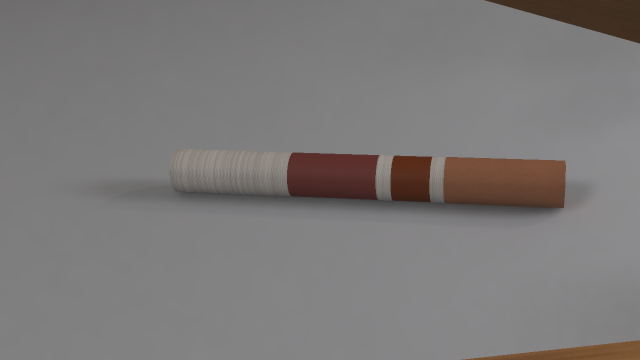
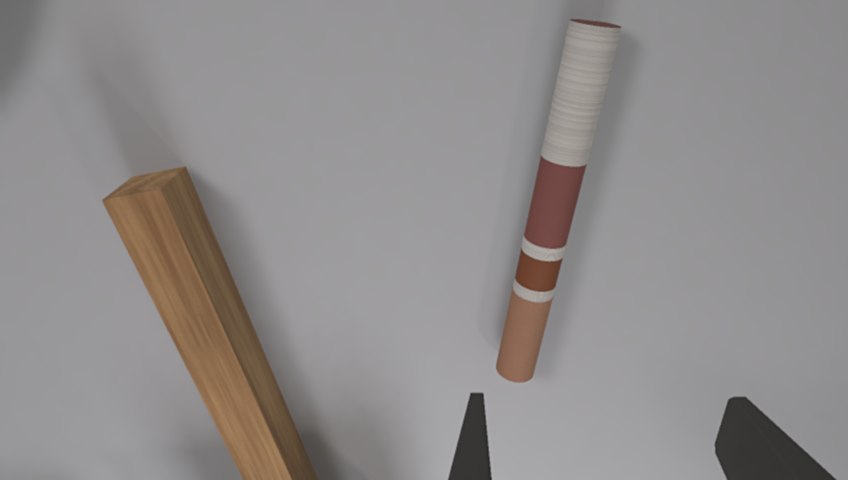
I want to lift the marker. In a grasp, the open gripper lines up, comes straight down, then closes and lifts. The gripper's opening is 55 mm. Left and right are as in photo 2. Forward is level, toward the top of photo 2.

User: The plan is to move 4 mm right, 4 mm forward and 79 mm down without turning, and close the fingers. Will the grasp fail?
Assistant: Yes.

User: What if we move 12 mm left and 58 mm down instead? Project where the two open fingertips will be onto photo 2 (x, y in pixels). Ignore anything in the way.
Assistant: [435, 284] and [608, 286]

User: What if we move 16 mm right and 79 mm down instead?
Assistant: [514, 253] and [671, 254]

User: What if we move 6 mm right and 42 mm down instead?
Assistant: [494, 314] and [682, 316]
